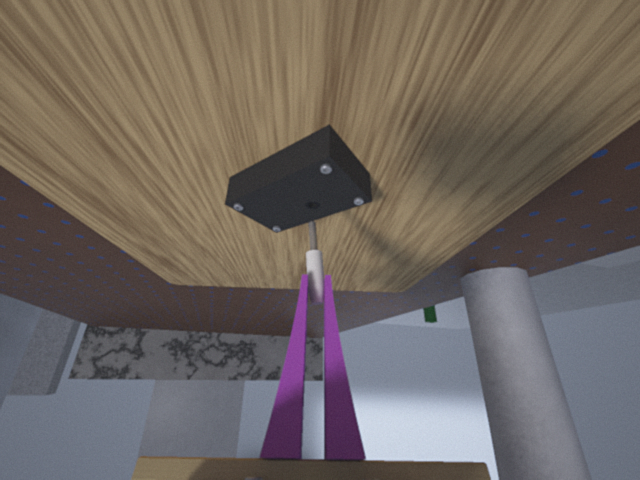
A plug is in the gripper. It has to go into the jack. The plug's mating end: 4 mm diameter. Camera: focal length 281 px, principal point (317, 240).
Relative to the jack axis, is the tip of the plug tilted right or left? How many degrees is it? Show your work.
Tip at (312, 222)
30 mm back along its center line: (315, 275)
If it were straight, that would be at (310, 275)
The difference has a component of 5.0 px right
At about 2.03 px/mm, that's 5.0 / 2.03 = 2.5 mm
Its back end leans asin(2.5 / 30) = 5° that way, so its tip points left
Final answer: Left, 5°
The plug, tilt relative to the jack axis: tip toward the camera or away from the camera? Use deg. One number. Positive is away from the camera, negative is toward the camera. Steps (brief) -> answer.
Tip at (312, 222)
30 mm back along its center line: (315, 275)
If it were straight, that would be at (310, 275)
The difference has a component of 0.1 px toward the camera
At about 0.63 px/mm, that's 0.1 / 0.63 = 0.2 mm
Its back end leans asin(0.2 / 30) = 0° that way
Final answer: 0
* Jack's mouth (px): (312, 205)
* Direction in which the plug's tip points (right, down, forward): [-0.07, -0.90, 0.42]
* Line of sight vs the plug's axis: 61°
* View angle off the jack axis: 58°
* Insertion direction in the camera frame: [0.02, -0.91, 0.42]
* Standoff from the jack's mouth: 12.0 mm
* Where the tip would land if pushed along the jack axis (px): (312, 203)
